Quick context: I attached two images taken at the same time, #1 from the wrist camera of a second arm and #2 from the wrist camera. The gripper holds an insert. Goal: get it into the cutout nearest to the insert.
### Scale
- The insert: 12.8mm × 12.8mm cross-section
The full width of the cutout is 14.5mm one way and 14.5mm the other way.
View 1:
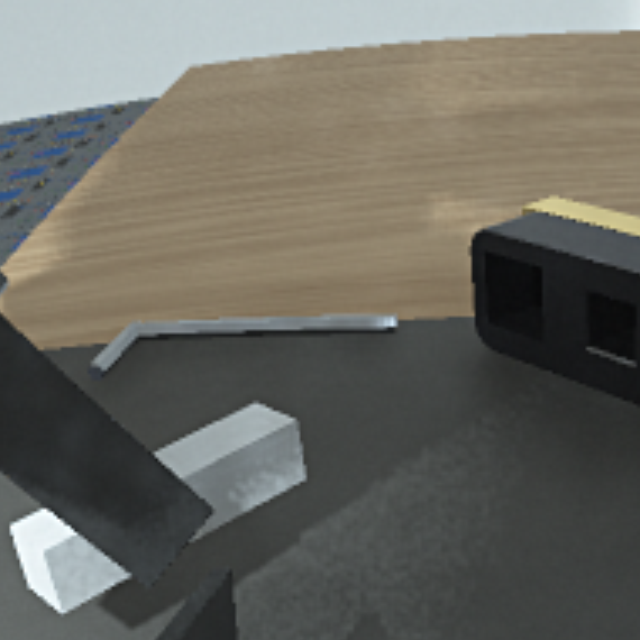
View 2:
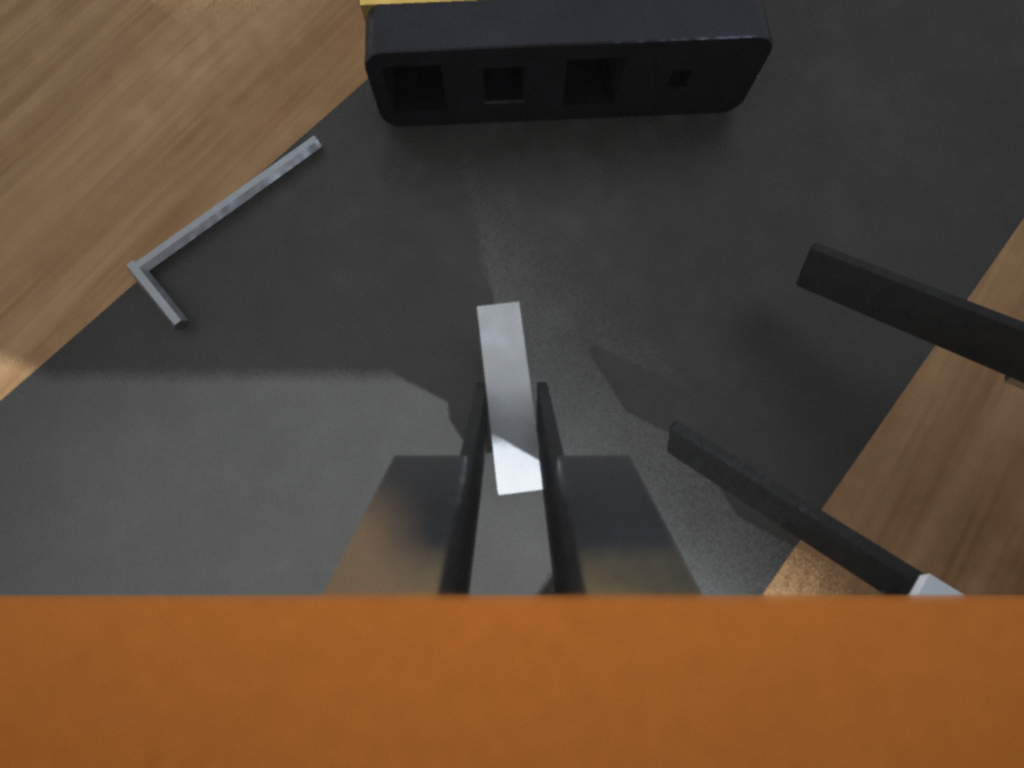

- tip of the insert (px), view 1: (280, 440)
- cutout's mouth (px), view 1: (609, 327)
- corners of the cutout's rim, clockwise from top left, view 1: (586, 291), (633, 306), (632, 363), (586, 347)
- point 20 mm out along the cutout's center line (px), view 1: (551, 352)
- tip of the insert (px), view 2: (498, 312)
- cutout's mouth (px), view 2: (504, 86)
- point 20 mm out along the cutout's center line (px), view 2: (507, 132)
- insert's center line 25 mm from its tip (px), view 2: (508, 389)
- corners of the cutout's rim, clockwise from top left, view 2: (483, 70), (525, 68), (524, 101), (485, 102)
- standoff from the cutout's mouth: 0.0890 m
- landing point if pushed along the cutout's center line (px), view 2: (487, 78)
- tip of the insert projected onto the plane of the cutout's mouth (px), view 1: (589, 306)

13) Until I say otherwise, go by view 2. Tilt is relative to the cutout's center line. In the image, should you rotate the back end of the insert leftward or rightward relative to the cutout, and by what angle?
Leftward, 4°

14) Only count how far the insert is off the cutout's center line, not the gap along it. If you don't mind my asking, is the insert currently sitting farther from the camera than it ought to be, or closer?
closer

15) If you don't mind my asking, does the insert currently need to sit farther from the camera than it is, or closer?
farther

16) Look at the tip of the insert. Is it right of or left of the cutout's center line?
left

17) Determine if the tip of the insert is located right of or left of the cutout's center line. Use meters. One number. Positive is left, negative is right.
0.0061

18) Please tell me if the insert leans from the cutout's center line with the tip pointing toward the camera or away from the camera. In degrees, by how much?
0°

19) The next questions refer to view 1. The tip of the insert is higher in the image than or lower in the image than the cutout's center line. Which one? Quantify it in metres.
higher, 0.0065 m

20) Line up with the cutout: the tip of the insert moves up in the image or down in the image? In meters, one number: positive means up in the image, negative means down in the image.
-0.0065
